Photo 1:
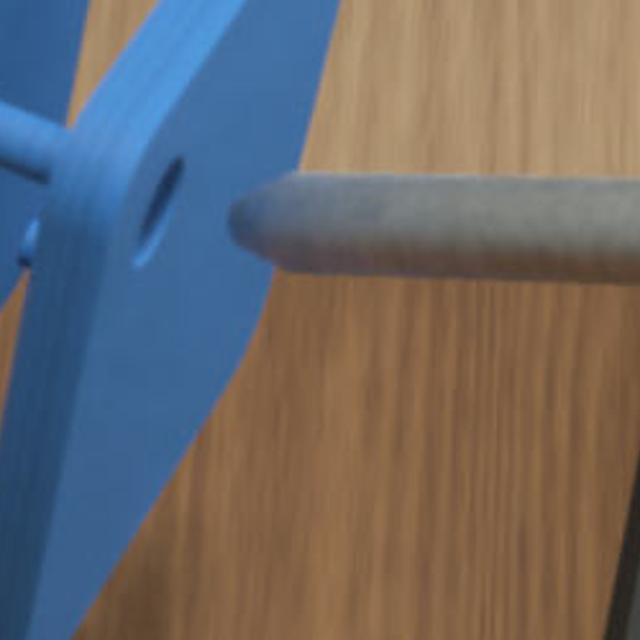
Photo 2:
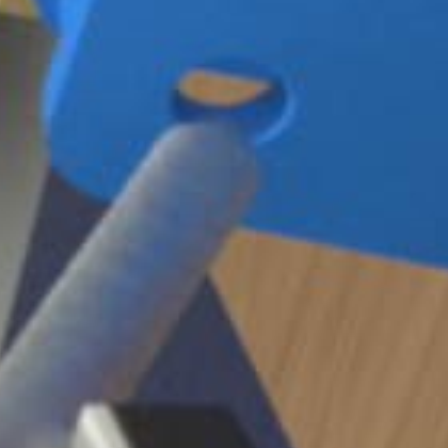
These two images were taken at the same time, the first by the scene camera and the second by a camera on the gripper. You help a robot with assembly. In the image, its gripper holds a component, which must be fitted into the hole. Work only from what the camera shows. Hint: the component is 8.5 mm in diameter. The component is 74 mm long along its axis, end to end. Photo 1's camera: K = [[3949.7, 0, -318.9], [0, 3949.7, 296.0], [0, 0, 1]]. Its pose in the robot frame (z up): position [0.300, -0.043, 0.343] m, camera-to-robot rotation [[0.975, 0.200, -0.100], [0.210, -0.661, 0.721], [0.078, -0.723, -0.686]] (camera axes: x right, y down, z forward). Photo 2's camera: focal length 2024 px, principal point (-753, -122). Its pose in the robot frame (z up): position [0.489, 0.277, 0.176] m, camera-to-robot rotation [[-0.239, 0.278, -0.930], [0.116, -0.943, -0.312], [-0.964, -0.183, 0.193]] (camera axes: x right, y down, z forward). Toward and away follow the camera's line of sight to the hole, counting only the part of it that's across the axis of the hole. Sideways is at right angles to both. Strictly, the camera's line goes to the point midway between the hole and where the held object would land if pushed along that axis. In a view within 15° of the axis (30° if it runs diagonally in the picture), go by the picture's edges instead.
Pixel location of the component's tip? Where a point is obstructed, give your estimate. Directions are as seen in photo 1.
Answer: (238, 221)

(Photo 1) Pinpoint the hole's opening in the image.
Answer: (159, 211)

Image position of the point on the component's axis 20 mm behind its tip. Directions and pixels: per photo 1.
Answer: (463, 227)

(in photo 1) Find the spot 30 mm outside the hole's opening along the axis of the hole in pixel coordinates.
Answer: (493, 343)

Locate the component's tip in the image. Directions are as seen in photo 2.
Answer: (225, 139)

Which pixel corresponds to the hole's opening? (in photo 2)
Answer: (230, 103)

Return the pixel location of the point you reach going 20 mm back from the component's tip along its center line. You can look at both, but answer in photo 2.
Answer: (146, 258)

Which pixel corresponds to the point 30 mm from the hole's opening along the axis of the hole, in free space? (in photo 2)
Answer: (282, 339)

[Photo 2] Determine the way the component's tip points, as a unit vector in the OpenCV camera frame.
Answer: [0.64, -0.40, 0.66]

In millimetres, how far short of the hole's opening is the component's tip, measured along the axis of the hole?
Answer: 7 mm

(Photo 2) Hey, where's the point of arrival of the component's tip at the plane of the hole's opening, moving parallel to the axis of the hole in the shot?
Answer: (216, 93)

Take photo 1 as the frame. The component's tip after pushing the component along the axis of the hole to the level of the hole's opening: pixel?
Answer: (166, 192)

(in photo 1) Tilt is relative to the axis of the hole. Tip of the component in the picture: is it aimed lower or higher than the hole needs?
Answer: lower

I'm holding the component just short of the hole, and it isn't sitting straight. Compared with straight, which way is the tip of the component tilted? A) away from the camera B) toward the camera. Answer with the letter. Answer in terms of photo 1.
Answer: A

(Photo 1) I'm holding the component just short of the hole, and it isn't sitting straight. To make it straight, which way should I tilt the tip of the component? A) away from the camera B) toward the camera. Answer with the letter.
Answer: B

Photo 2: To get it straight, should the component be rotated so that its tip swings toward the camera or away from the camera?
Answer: Toward the camera
